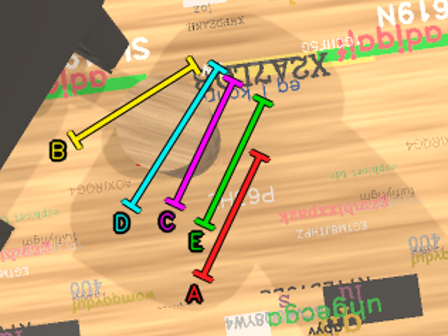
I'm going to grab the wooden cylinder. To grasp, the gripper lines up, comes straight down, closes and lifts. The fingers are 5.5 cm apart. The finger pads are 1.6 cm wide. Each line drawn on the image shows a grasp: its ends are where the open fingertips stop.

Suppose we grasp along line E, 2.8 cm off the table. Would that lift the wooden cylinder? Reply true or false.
false
